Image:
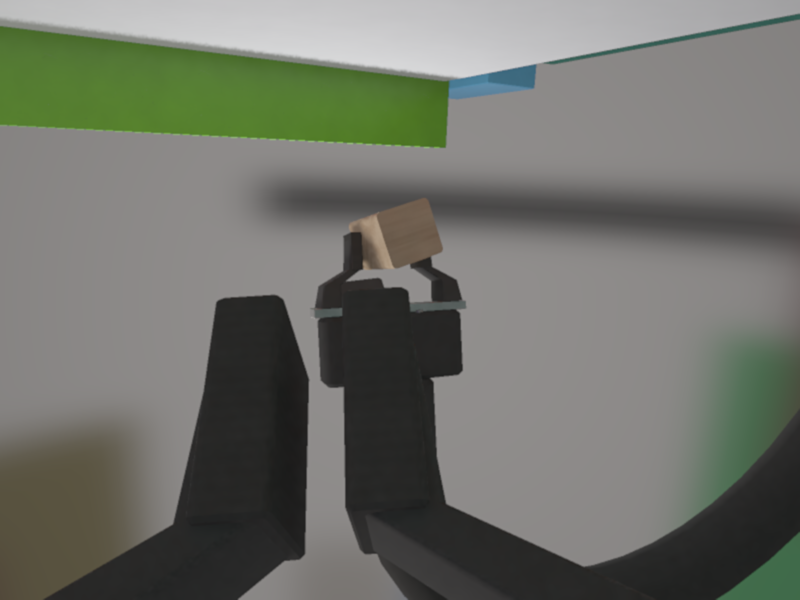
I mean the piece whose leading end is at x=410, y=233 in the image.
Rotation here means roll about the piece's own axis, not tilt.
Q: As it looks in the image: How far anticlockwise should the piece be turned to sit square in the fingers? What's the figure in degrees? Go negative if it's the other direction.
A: -17
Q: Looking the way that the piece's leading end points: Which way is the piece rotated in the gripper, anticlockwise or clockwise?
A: clockwise
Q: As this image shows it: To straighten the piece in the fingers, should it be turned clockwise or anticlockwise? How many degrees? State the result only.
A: 17° clockwise
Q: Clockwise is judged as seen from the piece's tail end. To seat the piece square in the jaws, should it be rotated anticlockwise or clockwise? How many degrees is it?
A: 17° anticlockwise
